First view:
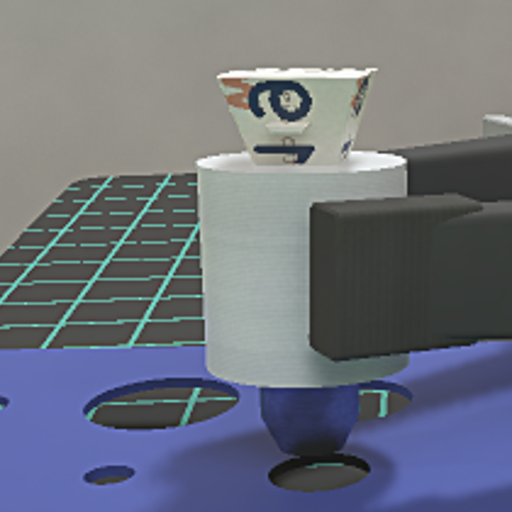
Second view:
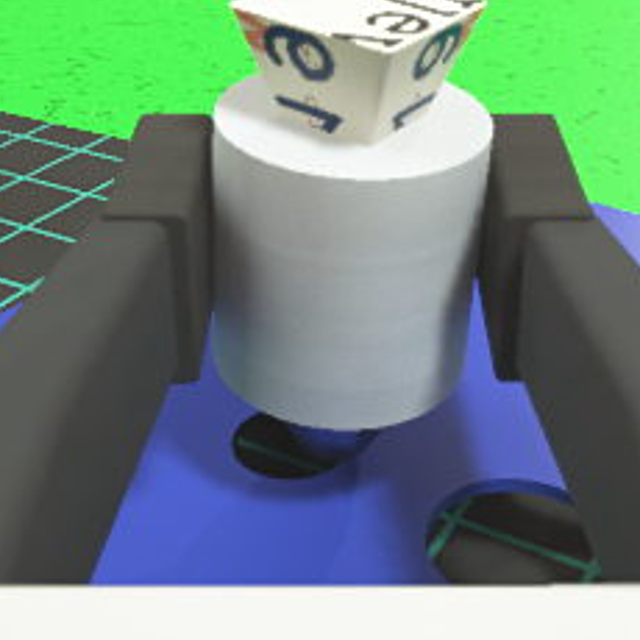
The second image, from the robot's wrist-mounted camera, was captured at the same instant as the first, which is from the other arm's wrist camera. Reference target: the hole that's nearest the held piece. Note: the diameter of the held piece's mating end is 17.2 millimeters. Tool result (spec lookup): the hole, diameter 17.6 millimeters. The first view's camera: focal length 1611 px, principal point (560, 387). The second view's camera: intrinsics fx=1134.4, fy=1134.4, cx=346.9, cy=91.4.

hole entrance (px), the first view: (319, 472)
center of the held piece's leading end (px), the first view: (311, 447)
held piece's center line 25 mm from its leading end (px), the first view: (307, 307)
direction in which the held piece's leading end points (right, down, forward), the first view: [-0.01, 0.97, 0.25]
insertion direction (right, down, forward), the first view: [0.02, 0.94, 0.33]
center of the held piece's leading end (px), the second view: (333, 433)
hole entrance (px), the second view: (292, 440)
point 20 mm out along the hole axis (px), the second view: (289, 318)
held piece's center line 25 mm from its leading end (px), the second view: (342, 284)
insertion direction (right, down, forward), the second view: [0.00, 0.94, 0.33]
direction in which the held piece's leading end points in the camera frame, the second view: [-0.06, 0.92, 0.40]
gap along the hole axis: 2.3 mm
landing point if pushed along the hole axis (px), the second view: (333, 447)
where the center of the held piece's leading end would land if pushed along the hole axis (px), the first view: (312, 459)
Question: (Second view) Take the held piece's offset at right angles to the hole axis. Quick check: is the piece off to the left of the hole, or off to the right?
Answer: It's off to the right.
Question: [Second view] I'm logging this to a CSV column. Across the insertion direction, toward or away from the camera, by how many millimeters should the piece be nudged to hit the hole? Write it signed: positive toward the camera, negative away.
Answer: -1.8
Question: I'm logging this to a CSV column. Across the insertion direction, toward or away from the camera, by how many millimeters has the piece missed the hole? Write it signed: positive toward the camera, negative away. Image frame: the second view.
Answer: 1.8
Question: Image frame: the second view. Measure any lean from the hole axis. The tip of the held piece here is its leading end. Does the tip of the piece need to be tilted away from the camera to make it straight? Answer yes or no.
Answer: no
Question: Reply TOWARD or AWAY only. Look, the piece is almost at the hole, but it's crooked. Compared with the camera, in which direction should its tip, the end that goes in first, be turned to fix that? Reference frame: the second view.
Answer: TOWARD
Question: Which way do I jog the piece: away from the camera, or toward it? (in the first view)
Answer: toward
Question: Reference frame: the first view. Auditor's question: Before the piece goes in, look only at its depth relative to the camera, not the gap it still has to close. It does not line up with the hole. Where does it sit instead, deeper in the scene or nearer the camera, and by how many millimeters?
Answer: Deeper in the scene, 6.1 mm
